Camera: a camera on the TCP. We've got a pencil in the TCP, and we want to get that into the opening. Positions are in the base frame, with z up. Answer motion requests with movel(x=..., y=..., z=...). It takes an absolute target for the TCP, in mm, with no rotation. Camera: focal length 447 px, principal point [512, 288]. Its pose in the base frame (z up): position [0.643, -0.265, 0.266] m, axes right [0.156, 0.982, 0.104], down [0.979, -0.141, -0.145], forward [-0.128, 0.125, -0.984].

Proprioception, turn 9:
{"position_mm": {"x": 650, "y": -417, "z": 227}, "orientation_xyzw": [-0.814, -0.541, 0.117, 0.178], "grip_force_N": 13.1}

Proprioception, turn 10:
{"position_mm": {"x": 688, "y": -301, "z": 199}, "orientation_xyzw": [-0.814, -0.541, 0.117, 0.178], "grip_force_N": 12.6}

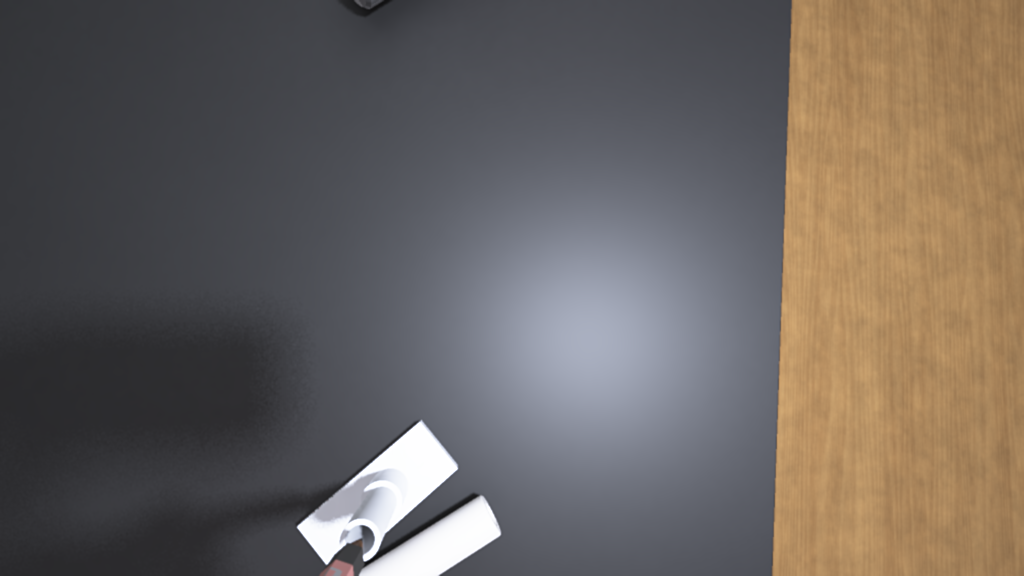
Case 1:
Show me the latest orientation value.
[-0.814, -0.541, 0.117, 0.178]

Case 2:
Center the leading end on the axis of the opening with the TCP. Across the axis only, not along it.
movel(x=691, y=-304, z=199)
